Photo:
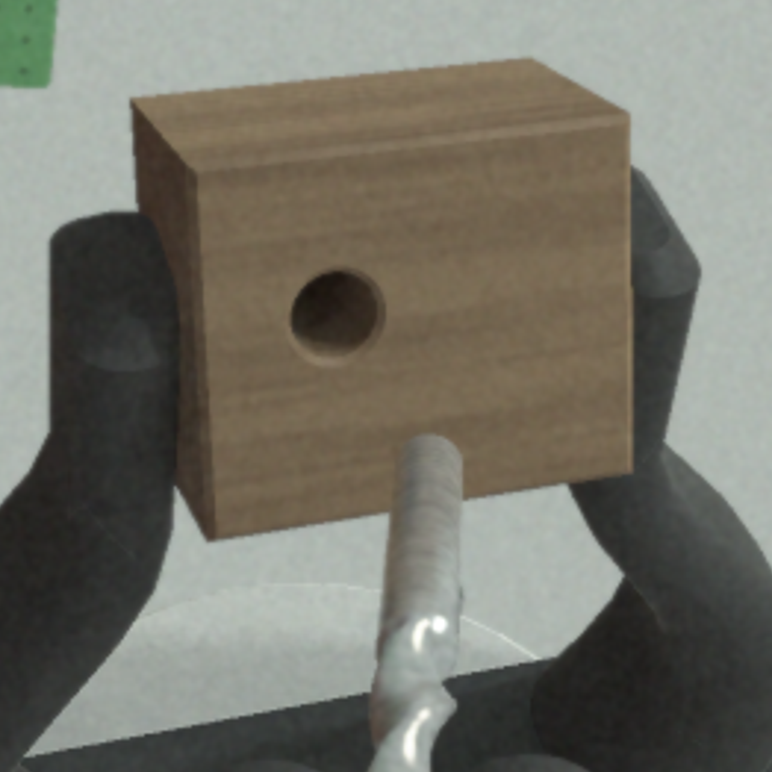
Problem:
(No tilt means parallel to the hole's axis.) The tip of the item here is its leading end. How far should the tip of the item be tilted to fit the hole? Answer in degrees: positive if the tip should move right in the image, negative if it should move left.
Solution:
-19°

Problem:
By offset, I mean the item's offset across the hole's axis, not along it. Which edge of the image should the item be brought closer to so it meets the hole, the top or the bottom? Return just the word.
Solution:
top

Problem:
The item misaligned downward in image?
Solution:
Yes

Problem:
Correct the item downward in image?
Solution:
No

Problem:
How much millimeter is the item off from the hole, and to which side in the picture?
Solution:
2.8 mm to the right

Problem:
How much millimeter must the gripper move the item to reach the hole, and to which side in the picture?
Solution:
2.8 mm to the left

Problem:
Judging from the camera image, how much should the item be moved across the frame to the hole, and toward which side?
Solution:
2.8 mm toward the left
